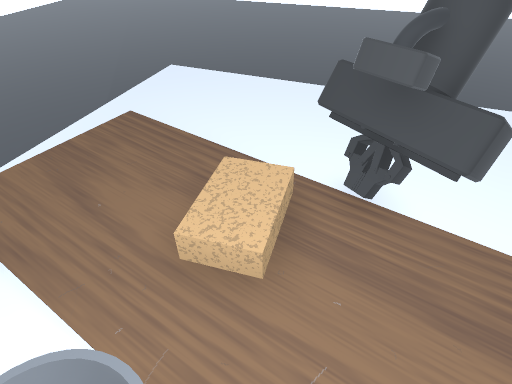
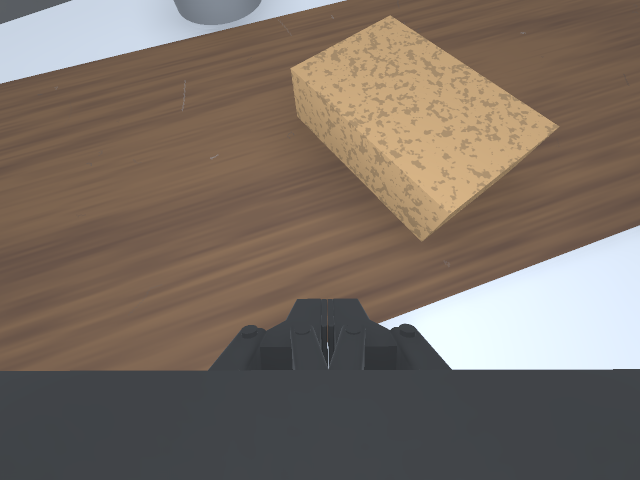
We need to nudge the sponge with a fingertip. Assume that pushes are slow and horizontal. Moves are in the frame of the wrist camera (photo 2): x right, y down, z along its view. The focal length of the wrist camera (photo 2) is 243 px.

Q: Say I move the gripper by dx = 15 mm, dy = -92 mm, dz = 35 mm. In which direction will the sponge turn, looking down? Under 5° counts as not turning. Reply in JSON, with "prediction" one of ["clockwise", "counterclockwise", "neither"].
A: {"prediction": "clockwise"}

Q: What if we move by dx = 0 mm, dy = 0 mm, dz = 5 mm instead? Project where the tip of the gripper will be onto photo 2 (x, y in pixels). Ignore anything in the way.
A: (327, 315)

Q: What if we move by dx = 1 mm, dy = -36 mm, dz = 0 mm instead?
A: (331, 226)
